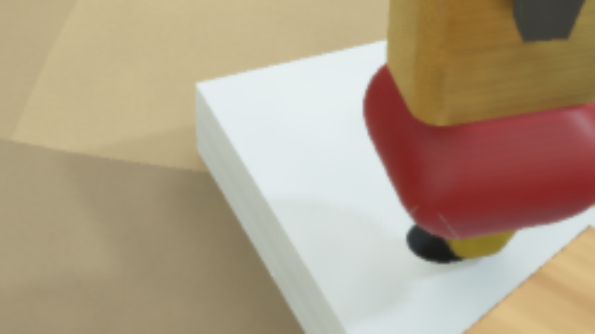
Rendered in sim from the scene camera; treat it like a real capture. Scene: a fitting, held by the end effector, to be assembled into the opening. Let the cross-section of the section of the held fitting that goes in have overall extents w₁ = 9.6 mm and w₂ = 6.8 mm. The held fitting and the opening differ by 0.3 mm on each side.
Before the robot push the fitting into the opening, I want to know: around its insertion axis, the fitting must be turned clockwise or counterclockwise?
Counterclockwise
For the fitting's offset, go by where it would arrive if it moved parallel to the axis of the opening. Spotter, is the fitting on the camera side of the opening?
Yes
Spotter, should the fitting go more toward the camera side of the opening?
No
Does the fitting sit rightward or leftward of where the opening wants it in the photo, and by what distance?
Rightward, 3 mm
